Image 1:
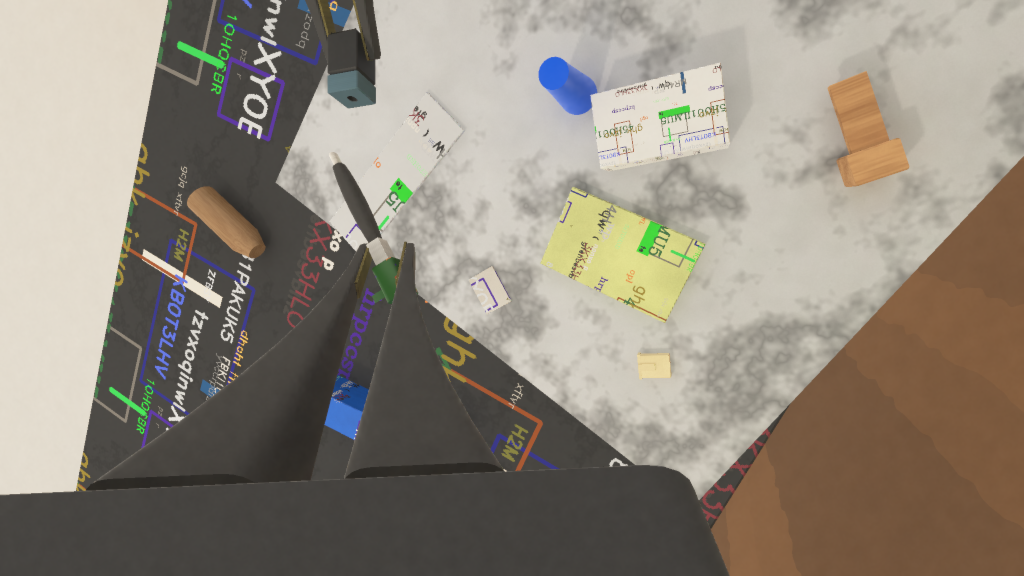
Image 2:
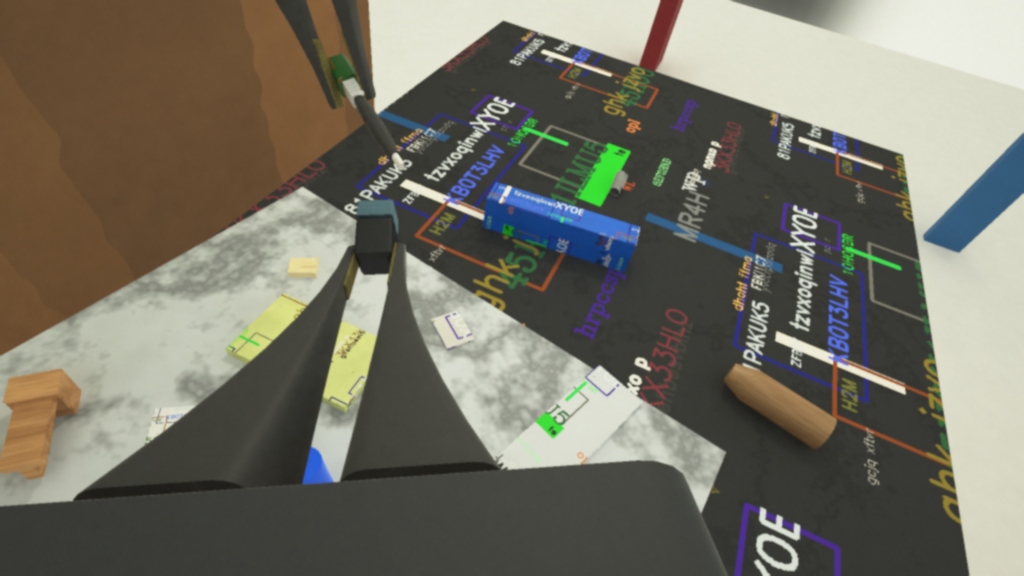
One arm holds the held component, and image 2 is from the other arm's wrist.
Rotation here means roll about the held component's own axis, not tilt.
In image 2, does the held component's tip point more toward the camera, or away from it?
Toward
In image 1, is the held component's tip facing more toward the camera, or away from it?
Away
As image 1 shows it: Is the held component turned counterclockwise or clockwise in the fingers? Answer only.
Counterclockwise
